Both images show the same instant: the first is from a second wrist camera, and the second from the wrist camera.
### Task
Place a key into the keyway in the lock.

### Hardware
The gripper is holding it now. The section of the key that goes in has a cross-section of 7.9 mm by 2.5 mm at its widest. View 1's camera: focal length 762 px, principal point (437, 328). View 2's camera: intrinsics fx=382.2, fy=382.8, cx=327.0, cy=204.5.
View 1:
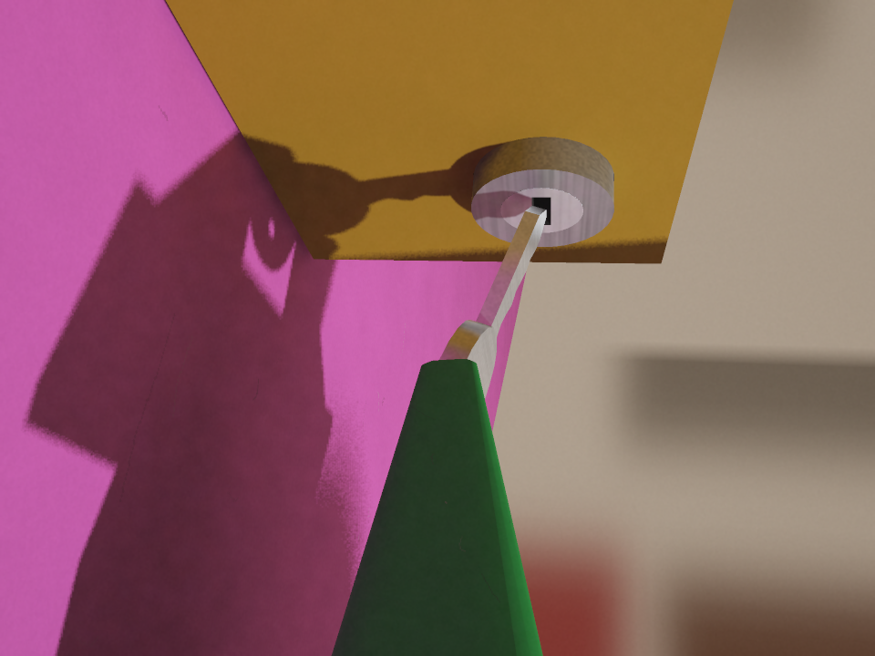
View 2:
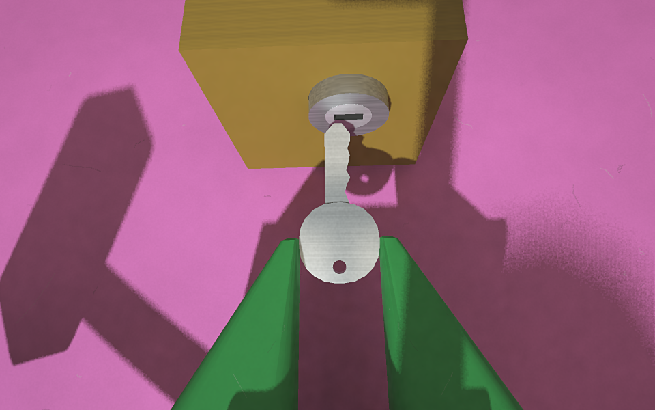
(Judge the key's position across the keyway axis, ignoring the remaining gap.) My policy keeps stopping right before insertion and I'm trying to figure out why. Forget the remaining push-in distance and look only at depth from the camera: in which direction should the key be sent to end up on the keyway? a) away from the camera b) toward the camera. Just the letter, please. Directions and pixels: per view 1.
a

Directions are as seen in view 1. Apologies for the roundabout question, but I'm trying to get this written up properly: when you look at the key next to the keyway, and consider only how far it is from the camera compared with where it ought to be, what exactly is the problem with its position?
It's too close to the camera

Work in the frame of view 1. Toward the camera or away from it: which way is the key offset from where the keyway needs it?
Toward

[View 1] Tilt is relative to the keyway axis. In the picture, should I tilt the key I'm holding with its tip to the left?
Yes
